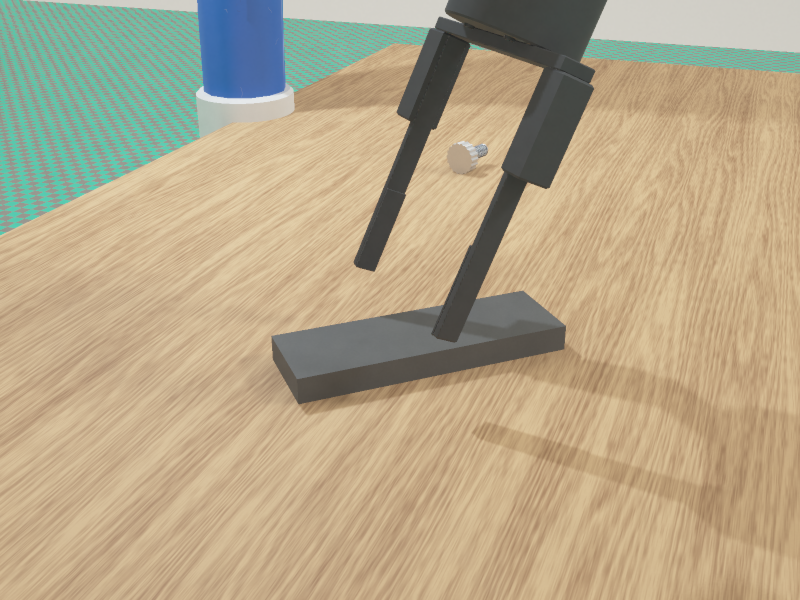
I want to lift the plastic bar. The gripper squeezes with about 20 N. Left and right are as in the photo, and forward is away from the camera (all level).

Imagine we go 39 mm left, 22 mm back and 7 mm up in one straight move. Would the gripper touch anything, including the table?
No.
